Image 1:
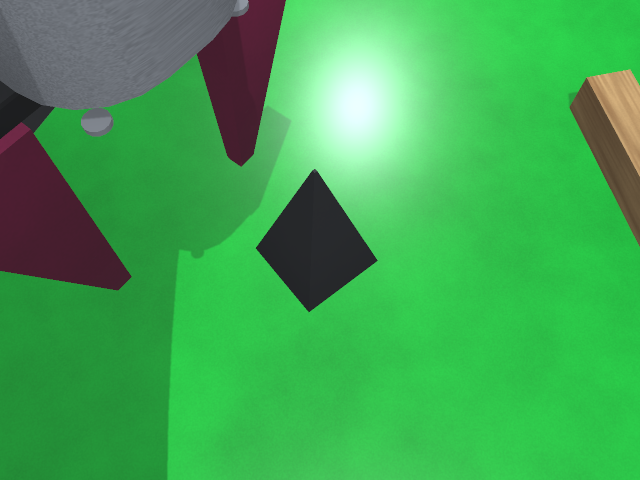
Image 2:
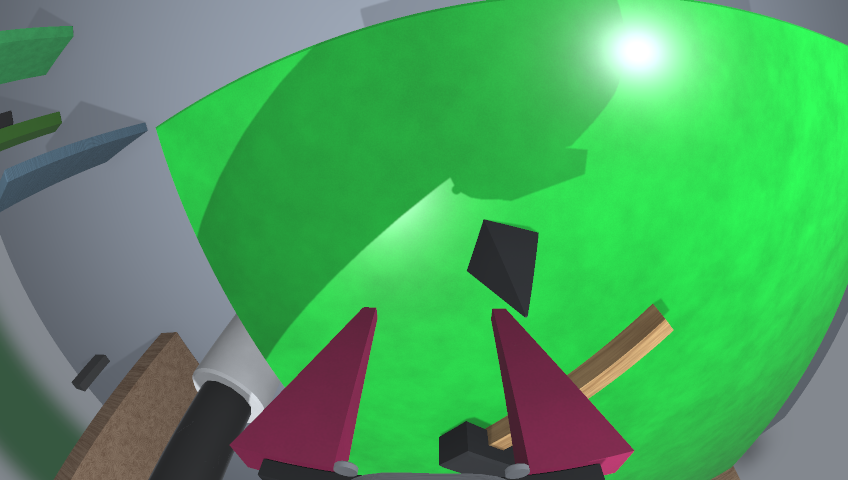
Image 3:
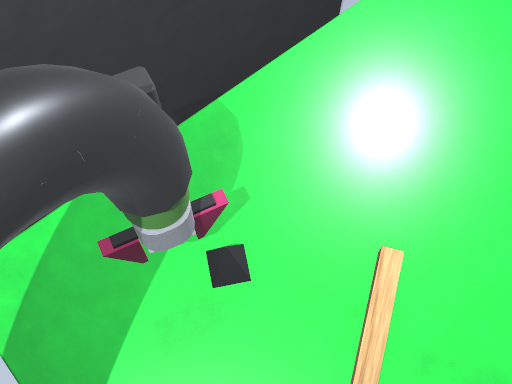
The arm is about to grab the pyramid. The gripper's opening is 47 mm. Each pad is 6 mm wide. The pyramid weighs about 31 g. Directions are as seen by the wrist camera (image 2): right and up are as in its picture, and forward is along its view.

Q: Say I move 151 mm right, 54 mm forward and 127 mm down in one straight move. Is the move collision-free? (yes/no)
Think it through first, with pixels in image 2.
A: Path of the gripper's tip: (434, 313) to (625, 443)
Height above the table: 83 mm to 83 mm
Nothing is in the way.
Answer: yes
